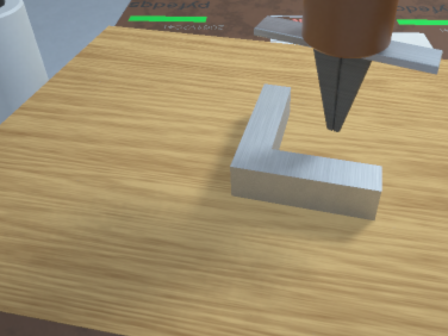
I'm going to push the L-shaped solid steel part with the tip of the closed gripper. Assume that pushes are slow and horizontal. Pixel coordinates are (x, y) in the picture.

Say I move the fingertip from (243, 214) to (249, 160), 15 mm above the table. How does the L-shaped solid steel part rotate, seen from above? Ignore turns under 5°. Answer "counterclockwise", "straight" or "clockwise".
clockwise
